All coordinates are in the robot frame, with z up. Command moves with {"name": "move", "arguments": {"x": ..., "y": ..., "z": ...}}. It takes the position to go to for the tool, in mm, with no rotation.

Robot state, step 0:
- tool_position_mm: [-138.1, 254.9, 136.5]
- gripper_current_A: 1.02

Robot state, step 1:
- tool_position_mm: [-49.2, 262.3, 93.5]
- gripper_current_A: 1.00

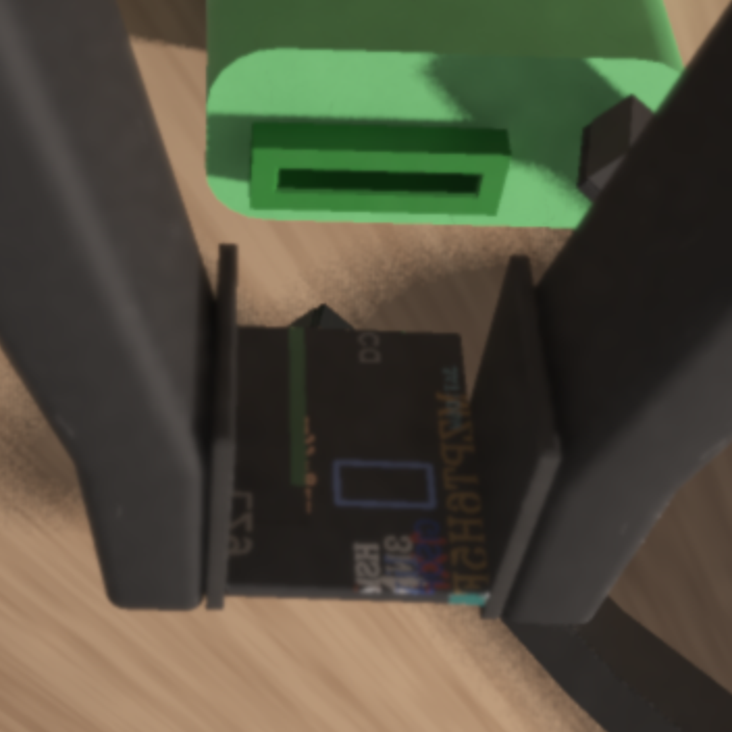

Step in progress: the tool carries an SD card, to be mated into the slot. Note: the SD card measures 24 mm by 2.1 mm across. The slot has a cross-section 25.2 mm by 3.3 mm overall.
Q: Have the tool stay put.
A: {"name": "move", "arguments": {"x": -49.2, "y": 262.3, "z": 93.5}}

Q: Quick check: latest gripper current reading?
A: 1.00 A

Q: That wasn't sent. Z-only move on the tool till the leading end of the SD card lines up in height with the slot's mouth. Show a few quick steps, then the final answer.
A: Now at [-49.2, 262.3, 93.5]
Move by [0.0, 0.0, -34.3]
x: -49.2 + 0.0 = -49.2
y: 262.3 + 0.0 = 262.3
z: 93.5 - 34.3 = 59.2
Answer: {"name": "move", "arguments": {"x": -49.2, "y": 262.3, "z": 59.2}}

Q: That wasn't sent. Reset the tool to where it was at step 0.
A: {"name": "move", "arguments": {"x": -138.1, "y": 254.9, "z": 136.5}}
